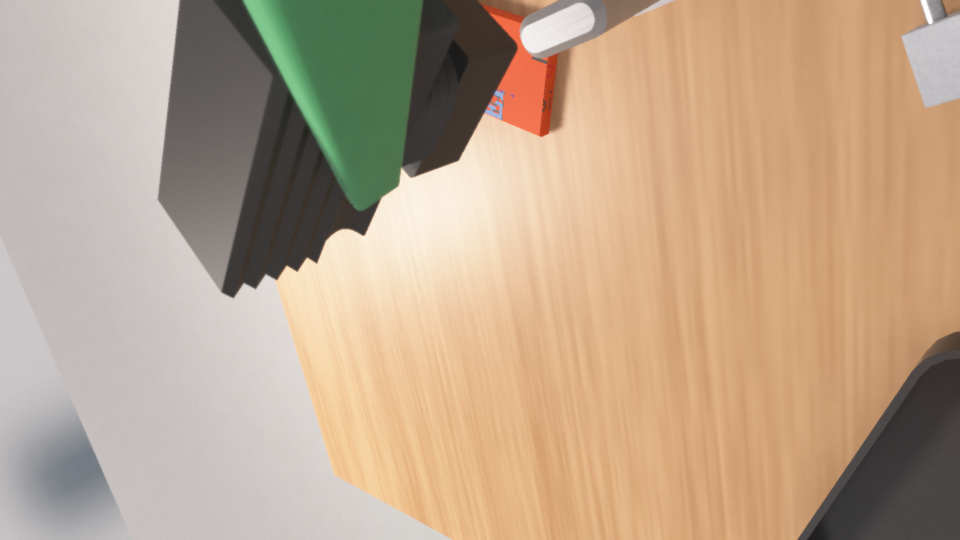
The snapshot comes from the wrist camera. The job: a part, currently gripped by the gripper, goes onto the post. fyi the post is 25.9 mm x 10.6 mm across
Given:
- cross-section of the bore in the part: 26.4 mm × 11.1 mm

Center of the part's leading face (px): (460, 79)
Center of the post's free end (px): (556, 29)
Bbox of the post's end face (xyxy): [522, 4, 593, 52]
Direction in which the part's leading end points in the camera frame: [0.70, -0.35, 0.62]
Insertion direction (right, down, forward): [0.63, -0.49, 0.60]
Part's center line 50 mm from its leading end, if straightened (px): (269, 181)
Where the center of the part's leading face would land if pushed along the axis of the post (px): (544, 34)
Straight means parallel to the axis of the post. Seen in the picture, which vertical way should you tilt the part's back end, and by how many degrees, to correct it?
Down, 9°
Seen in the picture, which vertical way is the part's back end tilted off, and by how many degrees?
Up, 9°
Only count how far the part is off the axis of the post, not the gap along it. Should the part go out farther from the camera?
No
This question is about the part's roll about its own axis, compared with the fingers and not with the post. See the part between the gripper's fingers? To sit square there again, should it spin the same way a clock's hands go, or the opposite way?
It should spin the opposite way to a clock's hands, by 6°.
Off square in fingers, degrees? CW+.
+6°
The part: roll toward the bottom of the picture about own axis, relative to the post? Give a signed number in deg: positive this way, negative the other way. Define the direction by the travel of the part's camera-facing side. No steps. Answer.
-32
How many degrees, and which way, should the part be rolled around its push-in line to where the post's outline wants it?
32° clockwise.
